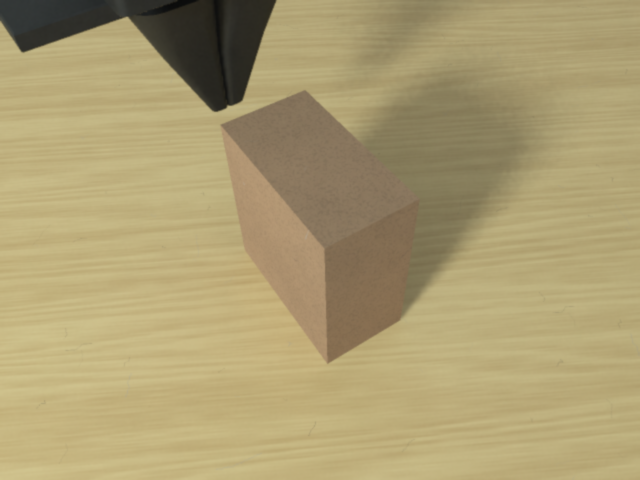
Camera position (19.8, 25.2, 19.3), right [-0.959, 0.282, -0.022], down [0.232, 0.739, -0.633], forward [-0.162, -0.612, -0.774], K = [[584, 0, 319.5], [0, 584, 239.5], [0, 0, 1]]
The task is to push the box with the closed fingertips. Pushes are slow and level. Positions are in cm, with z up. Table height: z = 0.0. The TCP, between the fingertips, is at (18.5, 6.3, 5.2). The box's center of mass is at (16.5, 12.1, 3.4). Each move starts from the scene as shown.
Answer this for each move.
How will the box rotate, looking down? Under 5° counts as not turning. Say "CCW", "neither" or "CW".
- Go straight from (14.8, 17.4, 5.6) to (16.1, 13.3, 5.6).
neither
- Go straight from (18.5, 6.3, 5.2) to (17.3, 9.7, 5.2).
neither
